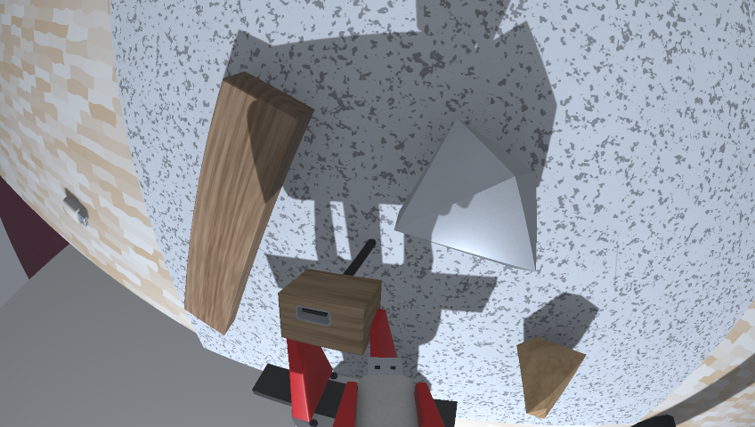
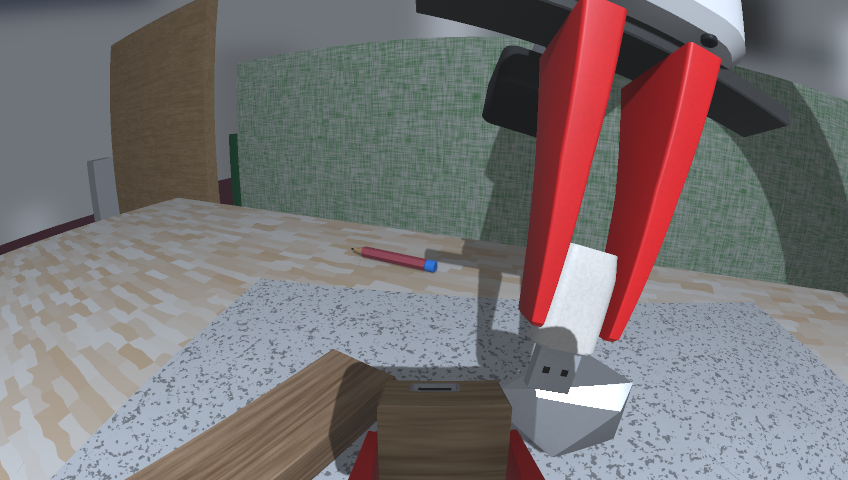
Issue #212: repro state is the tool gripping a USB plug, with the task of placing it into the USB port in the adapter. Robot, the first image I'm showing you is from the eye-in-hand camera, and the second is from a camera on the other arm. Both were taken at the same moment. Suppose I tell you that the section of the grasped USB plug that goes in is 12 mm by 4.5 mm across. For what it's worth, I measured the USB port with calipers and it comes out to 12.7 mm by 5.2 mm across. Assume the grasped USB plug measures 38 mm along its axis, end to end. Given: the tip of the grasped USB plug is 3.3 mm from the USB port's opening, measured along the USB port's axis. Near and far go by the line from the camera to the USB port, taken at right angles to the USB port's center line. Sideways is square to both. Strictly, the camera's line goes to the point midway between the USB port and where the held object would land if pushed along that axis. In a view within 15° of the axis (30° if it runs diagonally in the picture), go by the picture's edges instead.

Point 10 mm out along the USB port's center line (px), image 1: (301, 328)
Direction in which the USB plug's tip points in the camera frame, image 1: [-0.01, -0.26, 0.97]
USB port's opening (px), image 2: (435, 387)
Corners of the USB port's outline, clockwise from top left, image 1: (297, 306), (328, 312), (328, 324), (297, 318)
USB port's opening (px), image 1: (312, 315)
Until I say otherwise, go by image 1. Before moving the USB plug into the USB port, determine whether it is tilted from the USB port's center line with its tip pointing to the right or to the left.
Left
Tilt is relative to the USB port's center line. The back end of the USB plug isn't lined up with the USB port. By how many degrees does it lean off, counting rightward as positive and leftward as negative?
+14°
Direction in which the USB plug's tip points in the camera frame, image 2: [-0.26, 0.97, 0.03]
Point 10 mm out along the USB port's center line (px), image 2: (435, 354)
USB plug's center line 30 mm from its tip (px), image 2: (581, 278)
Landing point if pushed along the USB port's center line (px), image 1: (386, 356)
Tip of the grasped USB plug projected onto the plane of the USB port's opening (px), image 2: (544, 399)
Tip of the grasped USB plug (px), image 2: (545, 387)
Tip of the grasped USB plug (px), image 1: (384, 361)
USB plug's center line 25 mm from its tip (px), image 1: (386, 413)
